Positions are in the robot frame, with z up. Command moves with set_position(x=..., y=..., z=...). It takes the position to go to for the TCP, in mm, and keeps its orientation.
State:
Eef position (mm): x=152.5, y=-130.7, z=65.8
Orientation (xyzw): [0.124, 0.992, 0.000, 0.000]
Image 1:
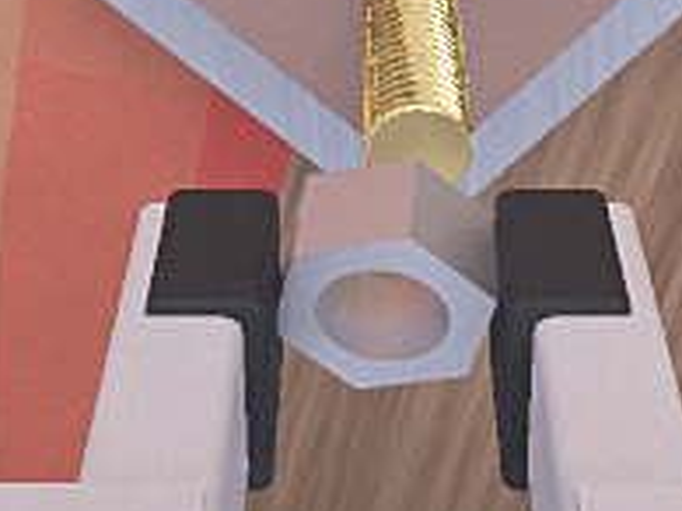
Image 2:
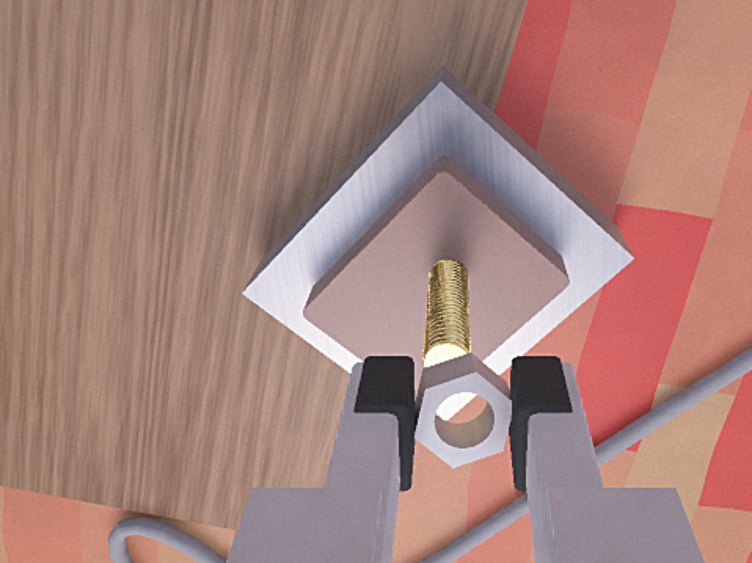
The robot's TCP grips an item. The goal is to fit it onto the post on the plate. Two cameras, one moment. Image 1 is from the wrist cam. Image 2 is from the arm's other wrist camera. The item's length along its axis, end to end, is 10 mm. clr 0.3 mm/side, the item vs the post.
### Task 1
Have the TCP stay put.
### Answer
set_position(x=152.5, y=-130.7, z=65.8)
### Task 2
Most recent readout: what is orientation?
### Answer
[0.124, 0.992, 0.000, 0.000]
